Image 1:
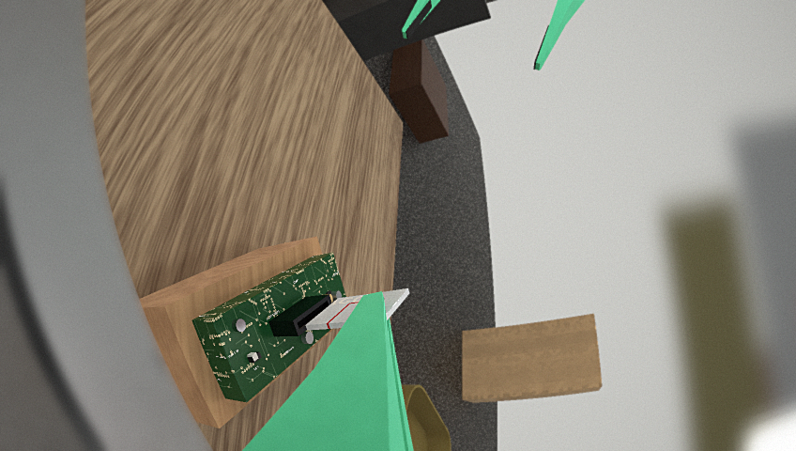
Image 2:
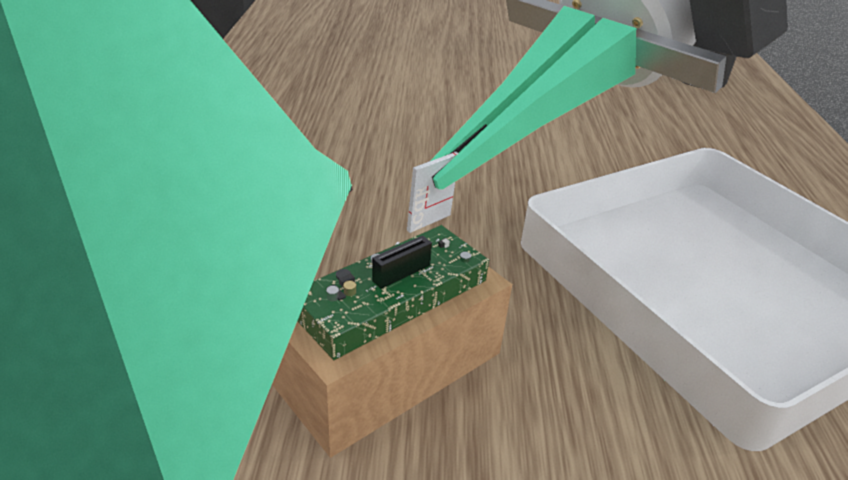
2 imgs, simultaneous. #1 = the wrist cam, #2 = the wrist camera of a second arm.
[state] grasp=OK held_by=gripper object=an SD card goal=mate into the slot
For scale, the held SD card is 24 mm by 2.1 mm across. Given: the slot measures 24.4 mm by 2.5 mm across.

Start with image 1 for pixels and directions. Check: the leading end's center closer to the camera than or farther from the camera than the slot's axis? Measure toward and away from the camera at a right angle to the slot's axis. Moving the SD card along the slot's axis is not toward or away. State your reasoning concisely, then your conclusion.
Image 1: leading end at x=323, y=313, slot at x=314, y=314
Image 2: leading end at x=428, y=222, slot at x=402, y=249
Let g be the gap along the axis, d the offset away from image 1's camera, and s the offset downward in image 1
s ≈ 0.0 mm
In image 1 it looks 3.3 mm out along the axis: 0.79 g + 0.61 d = 3.3
In image 2 it looks 11.0 mm across the axis (right is positive): -0.95 d - 0.31 s = 11.0
Solving: g = 13.1 mm, d = -11.6 mm
Answer: closer
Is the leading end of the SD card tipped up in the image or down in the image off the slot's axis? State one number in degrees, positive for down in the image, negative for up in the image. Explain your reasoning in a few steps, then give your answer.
Leading end at x=323, y=313
30 mm back along its center line: x=392, y=305
If it were straight, that would be at x=393, y=307
The difference has a component of 1.7 px up in the image
At about 2.89 px/mm, that's 1.7 / 2.89 = 0.6 mm
Its rear end leans asin(0.6 / 30) = 1° that way, so its leading end points down in the image
Answer: 1
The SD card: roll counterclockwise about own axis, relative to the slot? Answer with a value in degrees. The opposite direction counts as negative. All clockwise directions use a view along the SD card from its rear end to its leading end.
2
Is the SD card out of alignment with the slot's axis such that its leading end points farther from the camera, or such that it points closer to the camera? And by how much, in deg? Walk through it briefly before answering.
If it were straight, the SD card would be seen about 54° from end-on
It's seen about 52° from end-on
Its rear end leans 54 - 52 = 2° closer to the camera, so its leading end points farther from the camera
Answer: farther, 2 degrees
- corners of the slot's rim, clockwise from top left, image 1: x=297, y=323, x=328, y=300, x=329, y=305, x=299, y=328
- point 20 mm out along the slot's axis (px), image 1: x=354, y=310
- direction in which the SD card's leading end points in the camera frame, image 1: [-0.89, 0.21, 0.42]
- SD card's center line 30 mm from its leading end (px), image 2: x=436, y=164
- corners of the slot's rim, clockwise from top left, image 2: x=379, y=258, x=421, y=239, x=425, y=241, x=382, y=261
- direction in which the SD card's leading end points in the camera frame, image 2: [-0.10, 0.79, 0.60]
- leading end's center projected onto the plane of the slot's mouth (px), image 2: x=427, y=246
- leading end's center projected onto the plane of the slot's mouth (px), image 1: x=297, y=315
